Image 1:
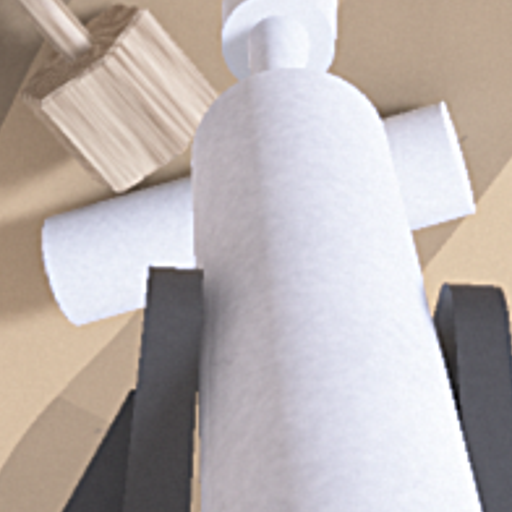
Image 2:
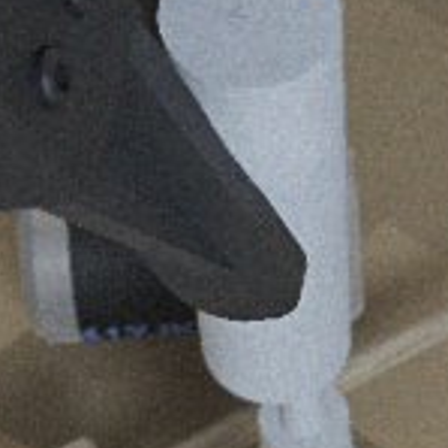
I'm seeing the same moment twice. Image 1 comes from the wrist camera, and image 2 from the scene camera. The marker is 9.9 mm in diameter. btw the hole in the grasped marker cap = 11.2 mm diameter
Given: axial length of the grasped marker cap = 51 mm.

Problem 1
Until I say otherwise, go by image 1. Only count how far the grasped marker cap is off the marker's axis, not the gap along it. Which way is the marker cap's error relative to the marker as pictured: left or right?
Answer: Right
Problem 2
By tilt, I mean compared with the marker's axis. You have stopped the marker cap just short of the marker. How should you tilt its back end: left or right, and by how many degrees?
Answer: Left, 4°
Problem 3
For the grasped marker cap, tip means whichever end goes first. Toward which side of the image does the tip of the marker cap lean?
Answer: Left
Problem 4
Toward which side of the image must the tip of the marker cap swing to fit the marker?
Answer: Right
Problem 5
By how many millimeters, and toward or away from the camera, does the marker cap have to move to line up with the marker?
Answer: 2 mm toward the camera.
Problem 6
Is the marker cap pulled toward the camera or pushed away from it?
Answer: pushed
